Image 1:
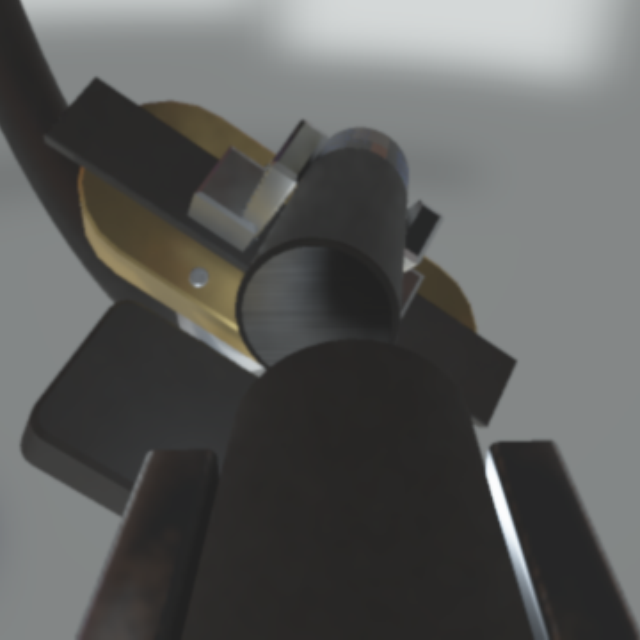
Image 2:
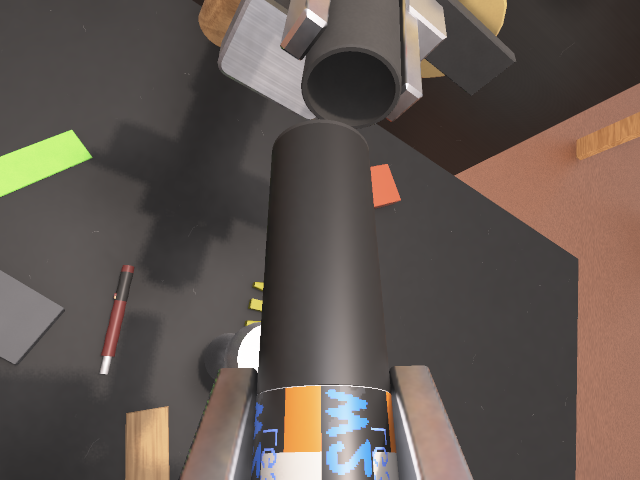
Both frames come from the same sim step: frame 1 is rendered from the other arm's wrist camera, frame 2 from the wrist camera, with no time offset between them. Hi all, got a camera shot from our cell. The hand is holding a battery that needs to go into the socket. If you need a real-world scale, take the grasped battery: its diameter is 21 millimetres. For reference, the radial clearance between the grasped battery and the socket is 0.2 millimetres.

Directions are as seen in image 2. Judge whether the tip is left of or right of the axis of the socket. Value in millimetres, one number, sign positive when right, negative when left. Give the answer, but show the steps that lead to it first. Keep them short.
Tip at x=320, y=154, socket at x=350, y=92
Gap along the axis ≈ 20.3 mm
Pushed straight in, it lands at x=327, y=93
Its miss has a component of 22.8 px left
Scale that way ≈ 4.11 px/mm
Offset = 22.8 / 4.11 = 5.5 mm
Answer: -5.5
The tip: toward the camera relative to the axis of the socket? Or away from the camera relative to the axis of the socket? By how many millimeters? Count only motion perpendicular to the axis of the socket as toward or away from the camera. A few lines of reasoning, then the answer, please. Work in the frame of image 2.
Image 2: tip at x=320, y=154, socket at x=350, y=92
Image 1: tip at x=316, y=317, socket at x=352, y=444
Let g be the gap along the axis, d the offset away from image 2's camera, and s the offset to the right in image 2
s ≈ -5.5 mm
In image 2 it looks 13.0 mm out along the axis: 0.62 g + 0.79 d + 0.03 s = 13.0
In image 1 it looks -4.2 mm across the axis (right is positive): 0.54 d + 0.84 s = -4.2
Solving: g = 20.2 mm, d = 0.8 mm
Answer: away, 0.8 mm
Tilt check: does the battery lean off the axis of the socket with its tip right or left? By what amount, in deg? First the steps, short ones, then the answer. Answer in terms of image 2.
Tip at x=320, y=154
50 mm back along its center line: x=323, y=398
If it were straight, that would be at x=292, y=394
The difference has a component of 31.8 px right
At about 6.45 px/mm, that's 31.8 / 6.45 = 4.9 mm
Its tail end leans asin(4.9 / 50) = 6° that way, so its tip points left
Answer: left, 6°
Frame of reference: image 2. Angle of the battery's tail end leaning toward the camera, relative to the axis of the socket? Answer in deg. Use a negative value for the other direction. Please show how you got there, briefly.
If it were straight, the battery would be seen about 46° from end-on
It's seen about 49° from end-on
Its tail end leans 49 - 46 = 3° away from the camera, so its tip points toward the camera
Answer: -3
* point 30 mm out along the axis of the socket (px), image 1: x=349, y=308
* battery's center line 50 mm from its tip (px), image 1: x=352, y=201
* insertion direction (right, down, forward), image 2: [0.09, -0.85, 0.53]
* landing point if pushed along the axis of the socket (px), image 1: x=309, y=413
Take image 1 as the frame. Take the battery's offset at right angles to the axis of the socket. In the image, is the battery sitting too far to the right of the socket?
No
